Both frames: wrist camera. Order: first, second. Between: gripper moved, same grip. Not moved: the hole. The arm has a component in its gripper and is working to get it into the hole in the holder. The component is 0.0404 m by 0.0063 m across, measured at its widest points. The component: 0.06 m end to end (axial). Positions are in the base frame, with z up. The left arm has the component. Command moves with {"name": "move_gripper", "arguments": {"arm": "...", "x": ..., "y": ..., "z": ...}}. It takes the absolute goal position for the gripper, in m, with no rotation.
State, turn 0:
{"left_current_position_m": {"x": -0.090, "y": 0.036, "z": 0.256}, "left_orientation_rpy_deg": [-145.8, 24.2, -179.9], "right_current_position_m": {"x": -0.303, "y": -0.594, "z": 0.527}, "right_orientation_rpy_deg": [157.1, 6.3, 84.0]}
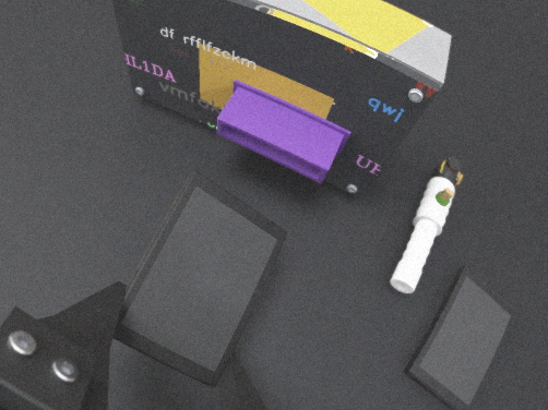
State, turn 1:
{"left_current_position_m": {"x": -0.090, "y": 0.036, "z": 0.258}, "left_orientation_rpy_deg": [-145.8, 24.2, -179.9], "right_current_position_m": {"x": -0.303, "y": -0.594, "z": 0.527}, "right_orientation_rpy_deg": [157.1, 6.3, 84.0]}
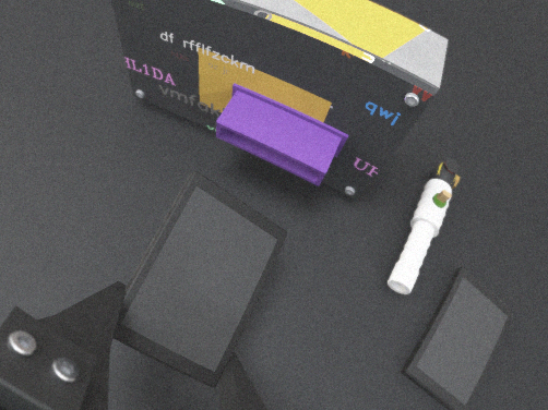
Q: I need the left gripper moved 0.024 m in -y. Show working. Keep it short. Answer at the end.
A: Now at {"x": -0.090, "y": 0.036, "z": 0.258}
Move by {"x": 0.000, "y": -0.024, "z": 0.000}
x: -0.090 + 0.000 = -0.090
y: 0.036 - 0.024 = 0.012
z: 0.258 + 0.000 = 0.258
So: {"name": "move_gripper", "arguments": {"arm": "left", "x": -0.090, "y": 0.012, "z": 0.258}}
